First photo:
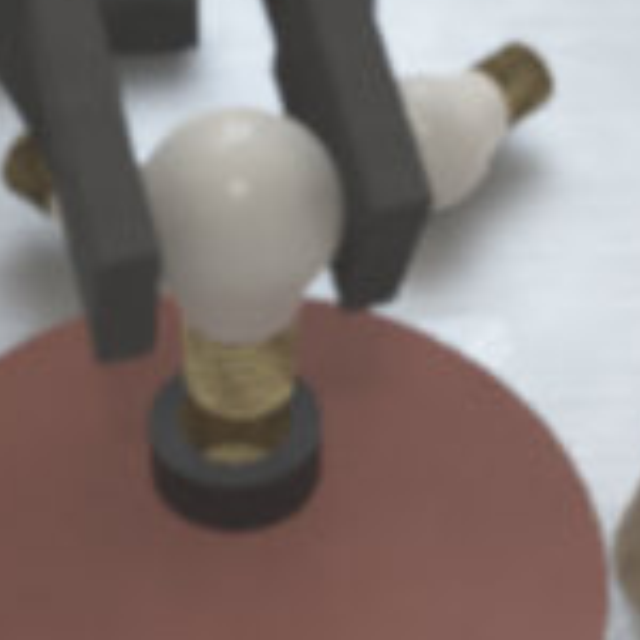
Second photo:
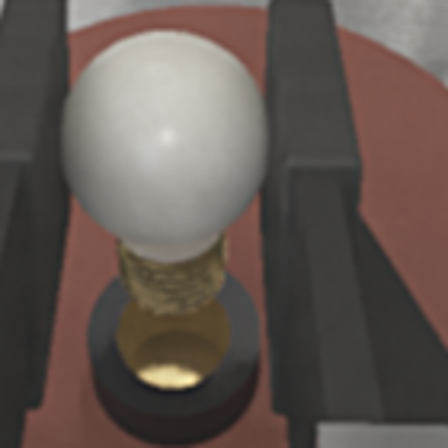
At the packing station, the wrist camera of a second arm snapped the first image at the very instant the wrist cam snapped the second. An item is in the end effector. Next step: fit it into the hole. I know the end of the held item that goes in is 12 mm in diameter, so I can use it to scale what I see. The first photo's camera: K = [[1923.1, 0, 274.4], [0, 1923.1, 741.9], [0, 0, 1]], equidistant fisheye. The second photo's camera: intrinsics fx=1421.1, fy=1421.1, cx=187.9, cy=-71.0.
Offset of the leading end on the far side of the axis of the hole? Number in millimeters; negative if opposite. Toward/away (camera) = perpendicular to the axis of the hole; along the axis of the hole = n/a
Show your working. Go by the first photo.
The first photo: leading end at (240, 381), hole at (235, 419)
The second photo: leading end at (172, 269), hole at (173, 332)
Let g be the gap along the axis, d the offset away from the first photo's camera, and s the offset to the right in the first photo
s ≈ 0.6 mm
In the first photo it looks 4.1 mm out along the axis: 0.67 g + 0.74 d = 4.1
In the second photo it looks 6.7 mm out along the axis: 0.46 g - 0.84 d + 0.28 s = 6.7
Solving: g = 9.2 mm, d = -2.8 mm
Answer: -2.8
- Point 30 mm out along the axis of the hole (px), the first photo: (232, 223)
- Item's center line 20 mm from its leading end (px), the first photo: (238, 247)
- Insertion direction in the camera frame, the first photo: [-0.01, 0.54, 0.84]
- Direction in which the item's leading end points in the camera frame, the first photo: [-0.01, 0.54, 0.84]
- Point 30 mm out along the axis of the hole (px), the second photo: (165, 187)
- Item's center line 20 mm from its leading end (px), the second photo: (166, 168)
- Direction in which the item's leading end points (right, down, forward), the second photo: [0.02, 0.68, 0.73]
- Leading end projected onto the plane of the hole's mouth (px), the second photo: (175, 309)
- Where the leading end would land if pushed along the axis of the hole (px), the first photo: (240, 436)
